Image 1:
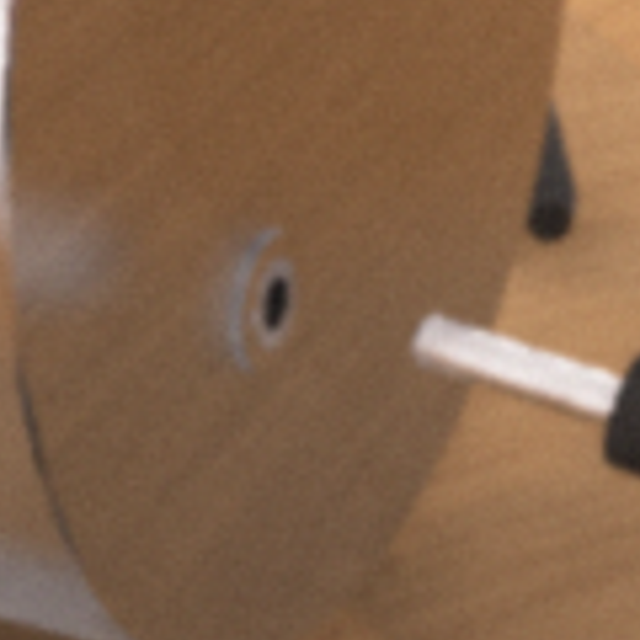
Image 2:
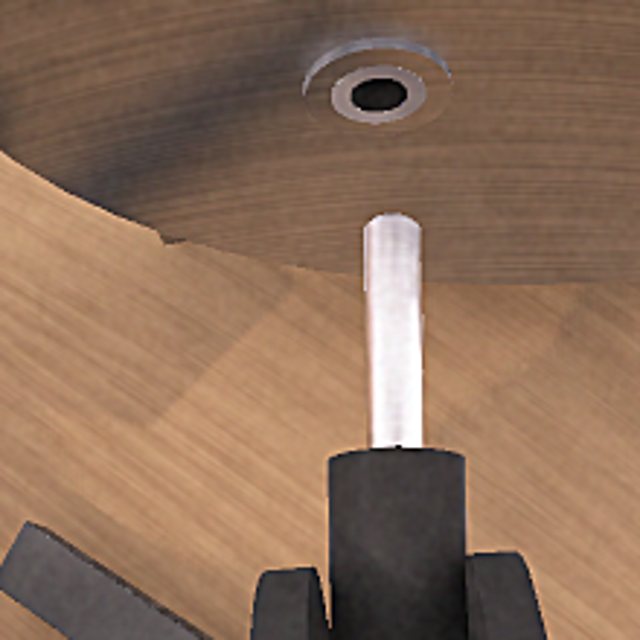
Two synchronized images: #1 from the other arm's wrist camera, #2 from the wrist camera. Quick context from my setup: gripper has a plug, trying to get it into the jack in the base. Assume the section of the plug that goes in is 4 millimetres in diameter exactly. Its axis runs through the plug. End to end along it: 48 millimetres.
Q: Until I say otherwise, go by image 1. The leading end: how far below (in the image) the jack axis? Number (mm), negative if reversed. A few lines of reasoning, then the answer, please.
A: Leading end at (421, 337), jack at (275, 303)
Gap along the axis ≈ 12.8 mm
Pushed straight in, it lands at (275, 303)
Its miss has a component of 0.2 px up in the image
Scale that way ≈ 12.62 px/mm
Offset = 0.2 / 12.62 = 0.0 mm
Final answer: 0.0
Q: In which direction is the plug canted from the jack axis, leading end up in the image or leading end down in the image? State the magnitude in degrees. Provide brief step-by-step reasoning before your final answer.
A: Leading end at (421, 337)
10 mm back along its center line: (534, 377)
If it were straight, that would be at (538, 365)
The difference has a component of 12.2 px down in the image
At about 12.96 px/mm, that's 12.2 / 12.96 = 0.9 mm
Its rear end leans asin(0.9 / 10) = 5° that way, so its leading end points up in the image
Final answer: up, 5°
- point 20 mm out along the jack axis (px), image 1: (505, 358)
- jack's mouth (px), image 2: (378, 95)
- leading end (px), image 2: (391, 222)
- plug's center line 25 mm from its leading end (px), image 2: (398, 562)
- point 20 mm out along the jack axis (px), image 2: (400, 308)
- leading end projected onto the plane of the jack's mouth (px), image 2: (378, 94)
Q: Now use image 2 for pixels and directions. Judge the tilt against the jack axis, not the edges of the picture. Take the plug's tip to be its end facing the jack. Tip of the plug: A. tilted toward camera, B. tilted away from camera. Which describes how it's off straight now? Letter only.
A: A
